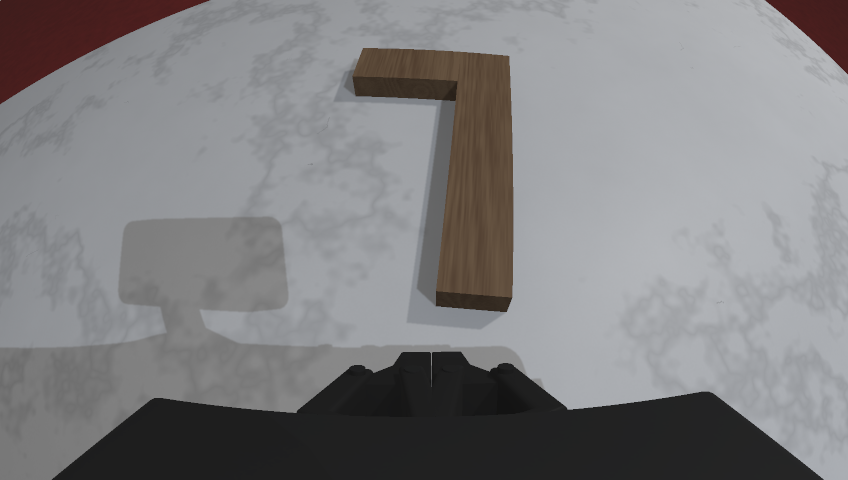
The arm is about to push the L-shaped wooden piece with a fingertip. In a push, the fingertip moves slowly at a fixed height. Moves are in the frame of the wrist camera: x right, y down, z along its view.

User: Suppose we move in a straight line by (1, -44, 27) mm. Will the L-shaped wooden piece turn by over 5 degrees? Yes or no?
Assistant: No

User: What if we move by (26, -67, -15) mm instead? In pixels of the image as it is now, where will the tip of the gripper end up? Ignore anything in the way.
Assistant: (524, 159)
